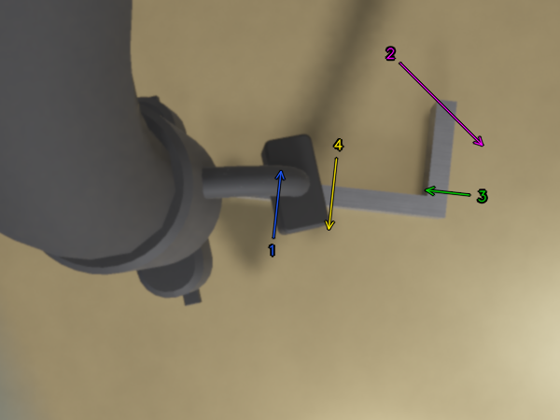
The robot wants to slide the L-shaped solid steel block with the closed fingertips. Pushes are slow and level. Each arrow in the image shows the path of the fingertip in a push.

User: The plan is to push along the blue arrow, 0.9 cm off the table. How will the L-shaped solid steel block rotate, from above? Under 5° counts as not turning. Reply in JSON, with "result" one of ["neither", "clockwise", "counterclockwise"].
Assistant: {"result": "clockwise"}

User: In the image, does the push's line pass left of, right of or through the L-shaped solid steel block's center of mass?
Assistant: Left of it

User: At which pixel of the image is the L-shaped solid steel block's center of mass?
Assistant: (364, 183)

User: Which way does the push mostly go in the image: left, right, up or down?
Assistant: up

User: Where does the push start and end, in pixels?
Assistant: From (273, 237) to (280, 171)
